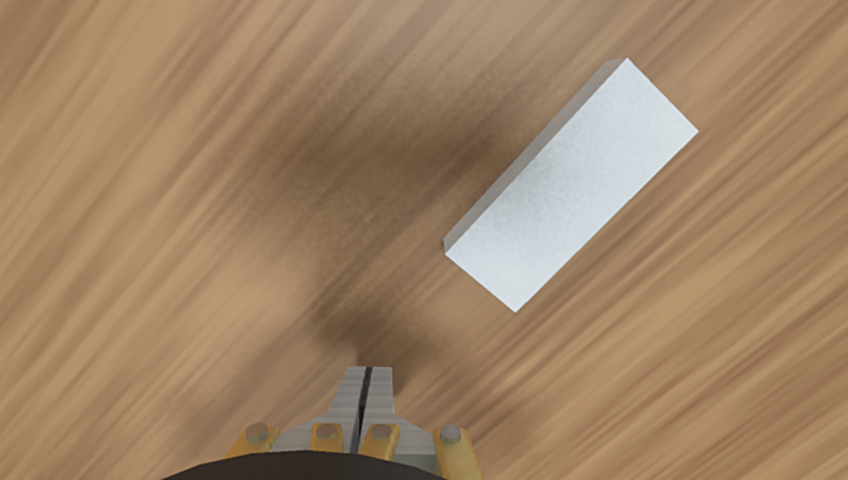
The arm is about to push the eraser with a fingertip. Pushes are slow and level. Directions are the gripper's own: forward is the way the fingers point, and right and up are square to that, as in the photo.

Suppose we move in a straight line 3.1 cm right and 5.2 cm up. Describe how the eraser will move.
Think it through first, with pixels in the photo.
The push goes from [369, 394] to [490, 217].
In the photo, it goes mostly up.
The center of mass is at [559, 189].
The push's line passes left of the center of mass.
Pushing up, left of the center of mass, turns it clockwise.
Answer: It slides, and turns clockwise by about 15° (seen from above).
